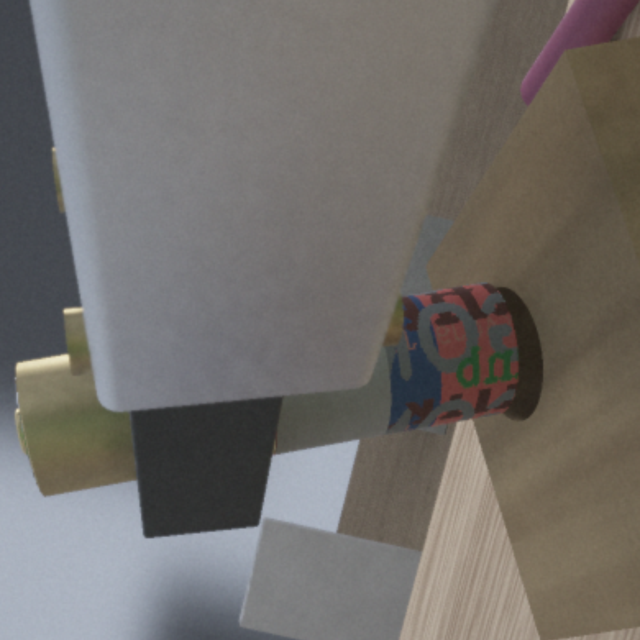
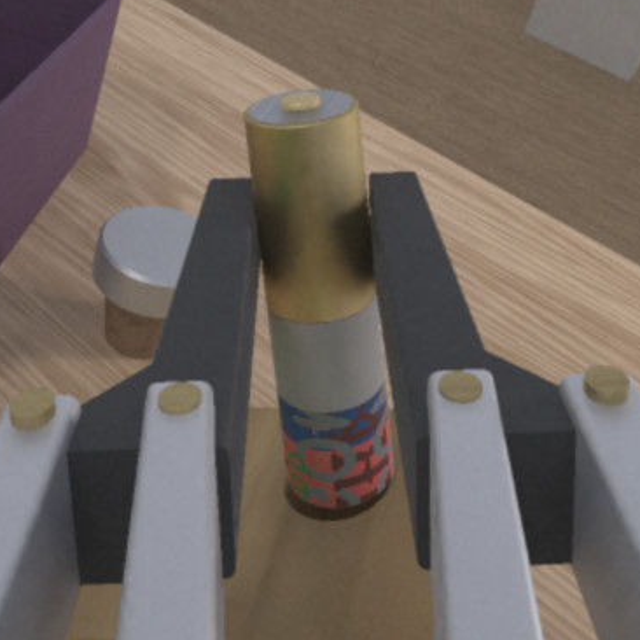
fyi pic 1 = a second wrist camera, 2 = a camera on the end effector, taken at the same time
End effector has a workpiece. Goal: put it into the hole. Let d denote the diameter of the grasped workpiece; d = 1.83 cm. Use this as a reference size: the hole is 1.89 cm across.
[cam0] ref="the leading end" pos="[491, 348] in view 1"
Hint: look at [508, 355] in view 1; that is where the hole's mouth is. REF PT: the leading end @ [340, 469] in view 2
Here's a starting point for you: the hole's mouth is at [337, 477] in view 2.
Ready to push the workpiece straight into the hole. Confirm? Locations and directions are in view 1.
No. Tilt the workpiece's tail end 2° toward the bottom of the picture and 3° to the near side, pivoting on its leading end. Move the workpiece 1.4 mm toward the bottom of the picture and 0.6 mm to the far side. Then guide it straight in.
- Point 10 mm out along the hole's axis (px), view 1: [441, 369]
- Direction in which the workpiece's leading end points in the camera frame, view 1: [0.98, -0.18, 0.05]
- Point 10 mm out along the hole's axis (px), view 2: [328, 427]
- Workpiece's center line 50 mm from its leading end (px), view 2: [310, 194]
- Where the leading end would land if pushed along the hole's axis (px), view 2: [342, 482]
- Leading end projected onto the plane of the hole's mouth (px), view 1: [508, 345]
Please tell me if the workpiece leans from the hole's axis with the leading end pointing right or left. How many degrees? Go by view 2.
Left, 4°
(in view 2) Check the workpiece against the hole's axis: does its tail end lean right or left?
Right
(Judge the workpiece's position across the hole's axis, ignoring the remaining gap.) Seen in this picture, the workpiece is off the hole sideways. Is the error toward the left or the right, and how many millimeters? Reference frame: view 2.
Toward the right, 0.7 mm
